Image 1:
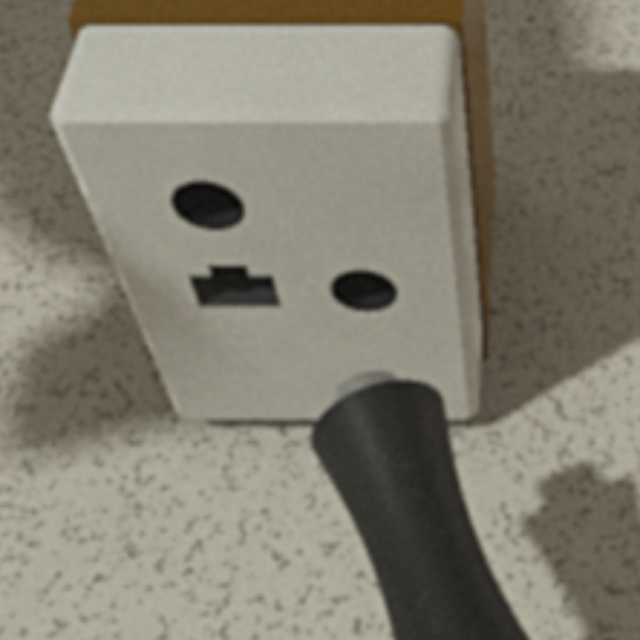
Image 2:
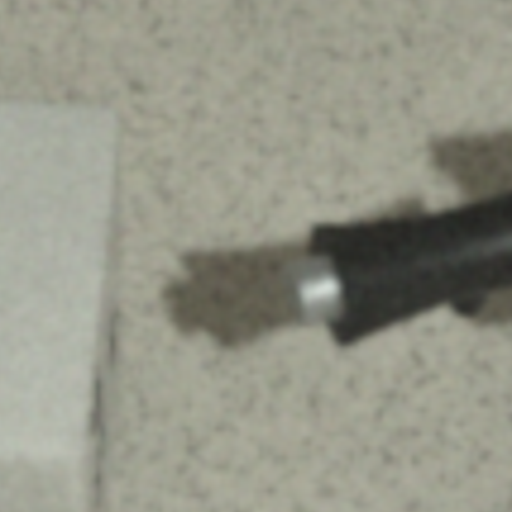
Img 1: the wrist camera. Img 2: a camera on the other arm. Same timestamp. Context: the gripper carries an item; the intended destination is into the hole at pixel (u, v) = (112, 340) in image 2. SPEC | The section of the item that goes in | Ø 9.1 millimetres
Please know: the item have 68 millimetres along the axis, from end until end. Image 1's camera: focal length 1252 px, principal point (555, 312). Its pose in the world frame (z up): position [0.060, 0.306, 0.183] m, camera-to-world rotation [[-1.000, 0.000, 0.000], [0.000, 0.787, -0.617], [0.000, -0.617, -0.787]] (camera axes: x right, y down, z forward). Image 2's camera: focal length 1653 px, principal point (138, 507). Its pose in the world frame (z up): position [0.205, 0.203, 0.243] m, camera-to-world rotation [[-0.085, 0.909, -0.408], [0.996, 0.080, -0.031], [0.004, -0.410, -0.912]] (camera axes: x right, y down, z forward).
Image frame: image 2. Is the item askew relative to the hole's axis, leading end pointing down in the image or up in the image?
Down

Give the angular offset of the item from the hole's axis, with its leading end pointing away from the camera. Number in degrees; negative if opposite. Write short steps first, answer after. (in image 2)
If it were straight, the item would be seen about 93° from end-on
It's seen about 104° from end-on
Its back end leans 104 - 93 = 11° farther from the camera, so its leading end points closer to the camera
Answer: -11

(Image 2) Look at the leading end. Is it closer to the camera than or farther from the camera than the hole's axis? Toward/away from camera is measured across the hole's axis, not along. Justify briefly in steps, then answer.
Image 2: leading end at (292, 296), hole at (112, 340)
Image 1: leading end at (366, 391), hole at (363, 291)
Let g be the gap along the axis, d the offset away from image 2's camera, and s the offset downward in image 2
s ≈ -8.0 mm
In image 2 it looks 23.9 mm out along the axis: 1.0 g + 0.05 d = 23.9
In image 1 it looks 1.9 mm across the axis (right is positive): 0.67 d - 0.74 s = 1.9
Solving: g = 24.2 mm, d = -6.0 mm
Answer: Closer
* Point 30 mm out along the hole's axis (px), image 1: (342, 467)
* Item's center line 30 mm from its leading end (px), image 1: (440, 591)
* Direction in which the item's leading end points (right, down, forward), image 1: [-0.37, -0.73, 0.57]
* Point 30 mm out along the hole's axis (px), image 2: (325, 356)
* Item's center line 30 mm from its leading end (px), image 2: (497, 243)
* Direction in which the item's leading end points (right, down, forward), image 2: [-0.96, 0.26, -0.12]
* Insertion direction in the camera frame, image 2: [-1.00, -0.08, 0.03]
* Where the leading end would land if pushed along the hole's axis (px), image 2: (114, 282)
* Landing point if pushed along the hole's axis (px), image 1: (382, 249)
